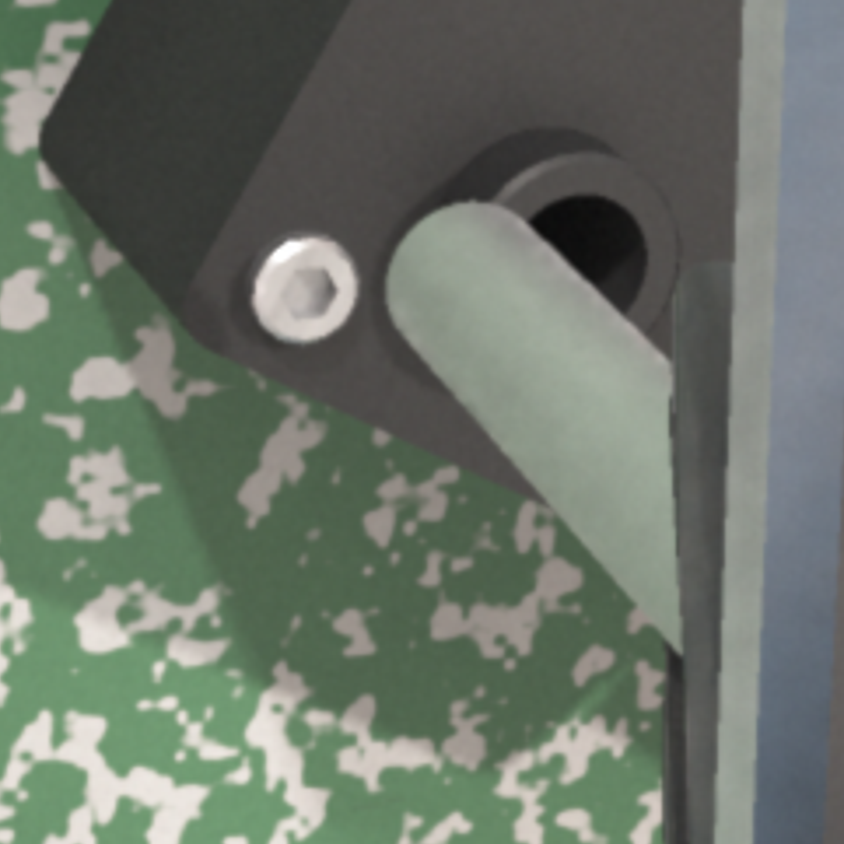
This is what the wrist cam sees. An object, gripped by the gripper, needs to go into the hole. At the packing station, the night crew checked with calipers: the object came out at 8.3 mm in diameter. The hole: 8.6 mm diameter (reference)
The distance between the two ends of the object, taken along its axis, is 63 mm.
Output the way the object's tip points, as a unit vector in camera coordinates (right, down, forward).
[-0.40, -0.39, 0.83]
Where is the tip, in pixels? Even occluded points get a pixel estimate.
(465, 280)
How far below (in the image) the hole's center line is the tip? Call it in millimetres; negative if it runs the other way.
-4.5
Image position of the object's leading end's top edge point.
(464, 202)
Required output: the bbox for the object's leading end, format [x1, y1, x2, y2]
[386, 202, 542, 356]
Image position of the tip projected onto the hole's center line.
(657, 333)
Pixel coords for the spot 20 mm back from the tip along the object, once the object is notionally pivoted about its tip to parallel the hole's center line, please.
(626, 421)
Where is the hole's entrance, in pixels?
(576, 268)
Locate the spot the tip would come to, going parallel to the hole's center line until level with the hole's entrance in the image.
(392, 216)
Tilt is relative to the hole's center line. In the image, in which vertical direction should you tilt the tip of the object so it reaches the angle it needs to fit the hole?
Down
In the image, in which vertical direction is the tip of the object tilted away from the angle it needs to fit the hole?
Up
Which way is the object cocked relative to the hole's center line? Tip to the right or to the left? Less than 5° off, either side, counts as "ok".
ok
